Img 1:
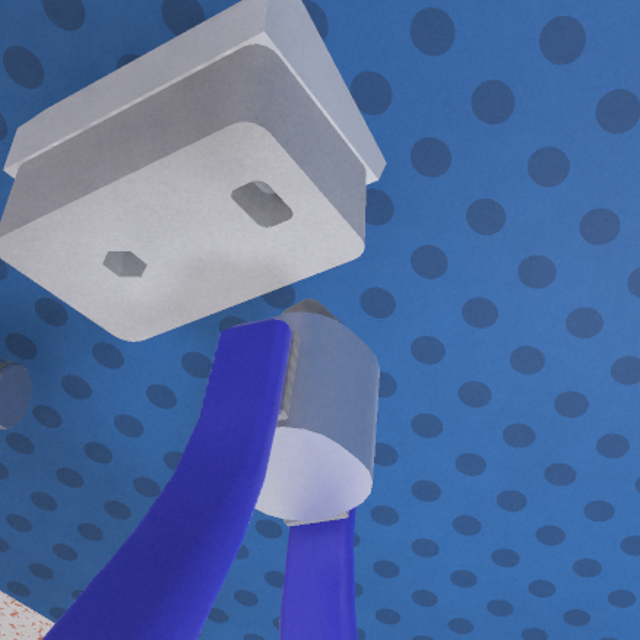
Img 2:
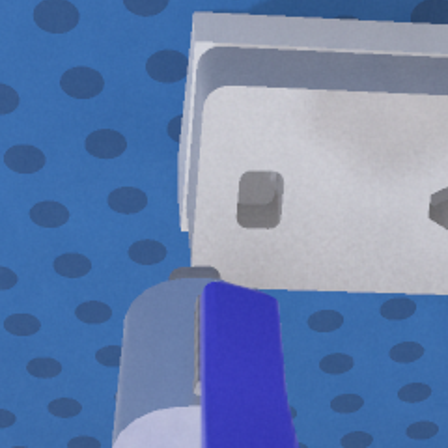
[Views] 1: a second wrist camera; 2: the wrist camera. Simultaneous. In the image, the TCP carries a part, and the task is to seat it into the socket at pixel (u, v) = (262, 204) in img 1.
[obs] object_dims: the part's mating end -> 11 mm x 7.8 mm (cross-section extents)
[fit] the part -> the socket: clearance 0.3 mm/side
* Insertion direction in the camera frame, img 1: [-0.03, -0.86, 0.51]

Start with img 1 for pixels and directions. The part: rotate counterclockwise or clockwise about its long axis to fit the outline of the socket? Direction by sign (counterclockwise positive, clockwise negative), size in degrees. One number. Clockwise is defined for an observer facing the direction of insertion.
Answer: -7.5

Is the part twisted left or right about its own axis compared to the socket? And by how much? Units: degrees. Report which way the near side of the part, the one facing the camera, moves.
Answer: 7.5° left
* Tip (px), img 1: (315, 323)

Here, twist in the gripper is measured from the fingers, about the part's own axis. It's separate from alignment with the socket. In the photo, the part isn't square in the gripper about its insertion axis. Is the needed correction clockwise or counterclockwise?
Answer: Clockwise

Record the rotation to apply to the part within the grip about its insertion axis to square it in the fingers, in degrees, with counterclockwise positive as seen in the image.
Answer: -20.6°
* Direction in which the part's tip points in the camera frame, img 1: [-0.01, -0.76, 0.65]
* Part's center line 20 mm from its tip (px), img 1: (303, 413)

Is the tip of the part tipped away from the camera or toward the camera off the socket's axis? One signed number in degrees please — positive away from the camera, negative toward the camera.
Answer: +9.0

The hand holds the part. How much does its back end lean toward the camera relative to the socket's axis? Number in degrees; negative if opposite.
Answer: +9.0
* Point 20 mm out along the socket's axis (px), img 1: (253, 284)
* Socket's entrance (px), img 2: (260, 199)
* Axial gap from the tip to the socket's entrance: 33.6 mm

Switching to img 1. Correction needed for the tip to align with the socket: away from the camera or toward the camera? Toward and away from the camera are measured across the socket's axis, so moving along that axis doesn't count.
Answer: Away

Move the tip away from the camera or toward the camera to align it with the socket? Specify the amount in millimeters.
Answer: 8.1 mm away

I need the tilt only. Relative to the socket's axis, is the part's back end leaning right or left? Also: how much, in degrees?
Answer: 3.6° left

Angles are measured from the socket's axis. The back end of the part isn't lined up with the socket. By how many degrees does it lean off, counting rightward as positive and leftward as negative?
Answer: -3.6°
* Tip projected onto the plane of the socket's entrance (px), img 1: (324, 182)

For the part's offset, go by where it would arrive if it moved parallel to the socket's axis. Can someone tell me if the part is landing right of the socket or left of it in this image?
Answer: It's landing right of it.
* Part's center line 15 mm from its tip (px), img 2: (195, 369)
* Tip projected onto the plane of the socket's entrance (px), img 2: (186, 192)
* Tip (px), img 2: (196, 294)
